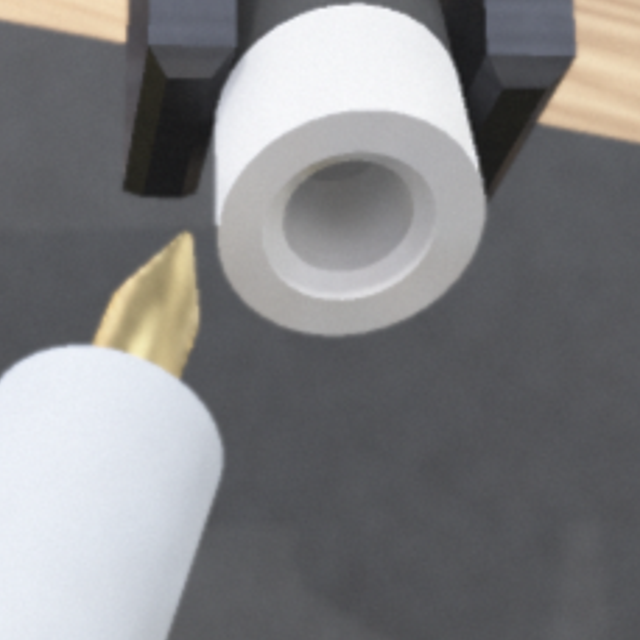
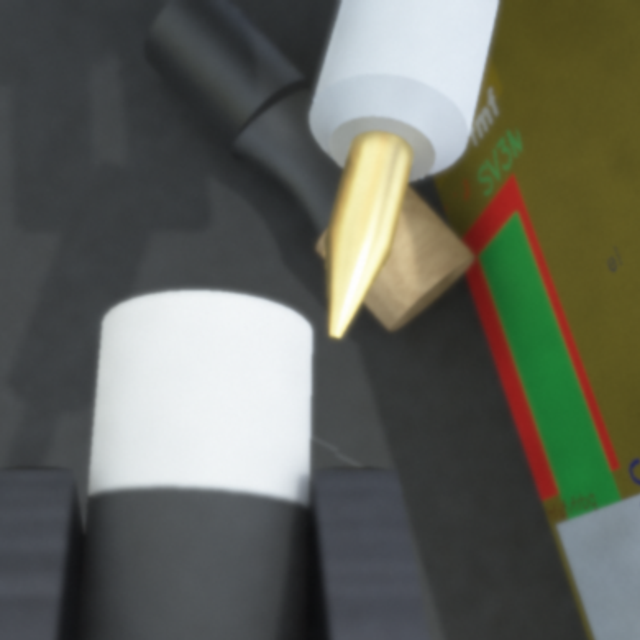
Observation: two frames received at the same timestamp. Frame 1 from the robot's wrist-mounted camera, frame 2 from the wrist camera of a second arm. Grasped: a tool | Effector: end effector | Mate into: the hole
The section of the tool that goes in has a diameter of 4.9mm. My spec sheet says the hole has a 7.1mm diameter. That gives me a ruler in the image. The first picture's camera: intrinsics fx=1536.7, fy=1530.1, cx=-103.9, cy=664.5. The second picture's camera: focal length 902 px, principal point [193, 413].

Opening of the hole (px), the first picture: [348, 228]
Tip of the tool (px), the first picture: [185, 238]
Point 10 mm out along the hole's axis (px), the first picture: [361, 335]
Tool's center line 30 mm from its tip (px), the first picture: [30, 621]
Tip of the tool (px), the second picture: [334, 337]
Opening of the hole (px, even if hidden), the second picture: [207, 332]
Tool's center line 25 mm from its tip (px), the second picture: [405, 55]
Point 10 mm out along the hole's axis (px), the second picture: [213, 201]
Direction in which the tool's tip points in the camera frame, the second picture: [-0.27, 0.91, -0.31]
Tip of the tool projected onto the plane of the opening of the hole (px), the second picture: [334, 343]
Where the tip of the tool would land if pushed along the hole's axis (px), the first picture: [185, 233]
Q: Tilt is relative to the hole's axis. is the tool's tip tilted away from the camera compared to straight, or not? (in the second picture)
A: no
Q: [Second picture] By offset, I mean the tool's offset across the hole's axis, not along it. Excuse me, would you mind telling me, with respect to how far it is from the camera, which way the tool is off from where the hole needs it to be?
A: Too far from the camera
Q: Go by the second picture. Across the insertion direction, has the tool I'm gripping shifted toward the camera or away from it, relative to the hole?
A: It has shifted away from the camera.
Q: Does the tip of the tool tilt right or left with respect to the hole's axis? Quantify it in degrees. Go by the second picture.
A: Left, 13°
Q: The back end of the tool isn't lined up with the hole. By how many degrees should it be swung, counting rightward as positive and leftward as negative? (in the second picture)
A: -13°
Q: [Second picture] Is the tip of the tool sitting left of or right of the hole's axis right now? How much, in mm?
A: Right, 9 mm
